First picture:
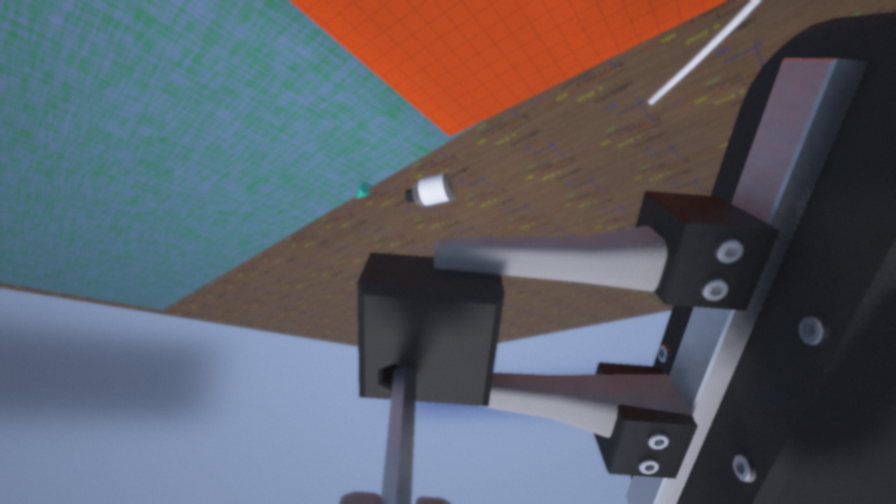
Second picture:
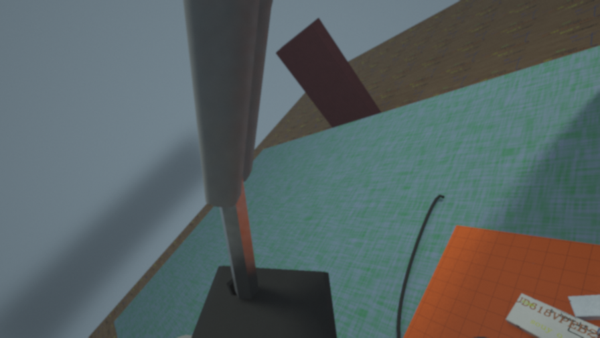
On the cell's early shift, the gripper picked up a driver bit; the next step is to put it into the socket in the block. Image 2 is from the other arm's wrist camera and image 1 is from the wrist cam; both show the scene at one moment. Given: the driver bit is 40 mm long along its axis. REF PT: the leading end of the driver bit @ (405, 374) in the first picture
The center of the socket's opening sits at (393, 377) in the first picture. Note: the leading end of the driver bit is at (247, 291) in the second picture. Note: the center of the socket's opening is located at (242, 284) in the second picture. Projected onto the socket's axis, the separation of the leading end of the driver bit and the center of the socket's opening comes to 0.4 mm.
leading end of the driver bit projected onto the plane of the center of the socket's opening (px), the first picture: (405, 372)
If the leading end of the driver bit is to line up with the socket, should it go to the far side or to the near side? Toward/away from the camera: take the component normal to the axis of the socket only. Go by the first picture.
far side
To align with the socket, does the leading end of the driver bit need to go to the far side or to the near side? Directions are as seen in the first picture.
far side
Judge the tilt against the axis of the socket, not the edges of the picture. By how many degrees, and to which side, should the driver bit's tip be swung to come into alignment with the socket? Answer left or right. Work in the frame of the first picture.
4 degrees, right
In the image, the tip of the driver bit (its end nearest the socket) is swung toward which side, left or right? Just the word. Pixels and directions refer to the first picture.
left
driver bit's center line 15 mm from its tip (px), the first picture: (400, 437)
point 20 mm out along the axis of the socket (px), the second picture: (242, 209)
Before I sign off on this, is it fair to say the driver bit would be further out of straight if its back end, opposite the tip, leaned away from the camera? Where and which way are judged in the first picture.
Yes
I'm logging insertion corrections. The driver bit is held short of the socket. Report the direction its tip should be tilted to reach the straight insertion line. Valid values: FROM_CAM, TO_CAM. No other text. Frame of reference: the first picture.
FROM_CAM
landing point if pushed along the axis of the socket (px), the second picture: (247, 292)
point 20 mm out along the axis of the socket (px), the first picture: (377, 457)
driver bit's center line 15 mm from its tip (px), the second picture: (238, 237)
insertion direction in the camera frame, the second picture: [-0.07, 0.93, 0.36]
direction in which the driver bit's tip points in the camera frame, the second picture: [0.05, 0.91, 0.42]
